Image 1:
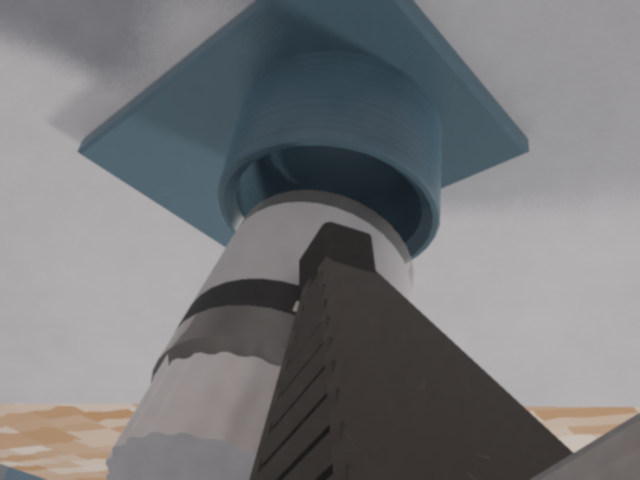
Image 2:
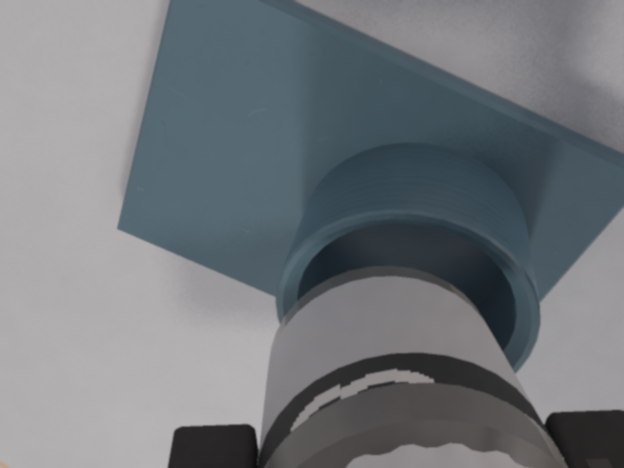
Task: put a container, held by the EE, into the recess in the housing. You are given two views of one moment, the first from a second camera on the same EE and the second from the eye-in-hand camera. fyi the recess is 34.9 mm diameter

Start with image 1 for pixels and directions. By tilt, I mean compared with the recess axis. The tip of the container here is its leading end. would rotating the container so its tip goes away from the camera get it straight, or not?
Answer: no
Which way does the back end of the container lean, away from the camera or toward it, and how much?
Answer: Toward the camera, 16 degrees.
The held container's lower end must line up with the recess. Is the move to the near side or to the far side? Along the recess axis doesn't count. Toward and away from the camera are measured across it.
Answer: Near side
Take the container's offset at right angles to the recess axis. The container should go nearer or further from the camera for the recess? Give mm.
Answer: Nearer, 3.3 mm.
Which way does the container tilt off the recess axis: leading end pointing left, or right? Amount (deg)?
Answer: 9° right
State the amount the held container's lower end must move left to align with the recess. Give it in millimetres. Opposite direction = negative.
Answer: 0.8
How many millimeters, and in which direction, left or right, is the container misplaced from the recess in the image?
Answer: 0.8 mm, right
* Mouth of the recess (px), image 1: (326, 218)
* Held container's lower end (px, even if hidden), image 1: (325, 260)
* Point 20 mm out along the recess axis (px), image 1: (312, 313)
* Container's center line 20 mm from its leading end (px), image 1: (293, 338)
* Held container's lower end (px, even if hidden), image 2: (379, 361)
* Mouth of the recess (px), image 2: (402, 322)
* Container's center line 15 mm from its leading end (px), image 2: (392, 424)
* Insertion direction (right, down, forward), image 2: [0.19, -0.56, 0.81]
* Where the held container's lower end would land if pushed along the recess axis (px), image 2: (383, 329)
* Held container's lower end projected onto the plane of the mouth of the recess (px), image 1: (329, 229)
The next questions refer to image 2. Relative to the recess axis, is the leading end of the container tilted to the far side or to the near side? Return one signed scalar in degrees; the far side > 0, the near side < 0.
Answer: 15
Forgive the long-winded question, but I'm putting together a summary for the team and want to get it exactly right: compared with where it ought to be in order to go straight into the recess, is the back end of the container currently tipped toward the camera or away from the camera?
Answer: Toward
